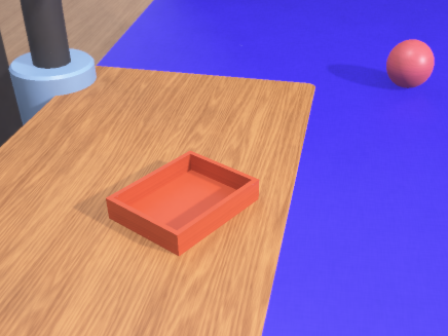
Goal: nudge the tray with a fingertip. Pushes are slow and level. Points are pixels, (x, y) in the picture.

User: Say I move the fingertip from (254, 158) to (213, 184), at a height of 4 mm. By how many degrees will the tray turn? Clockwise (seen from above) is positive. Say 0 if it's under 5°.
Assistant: 0
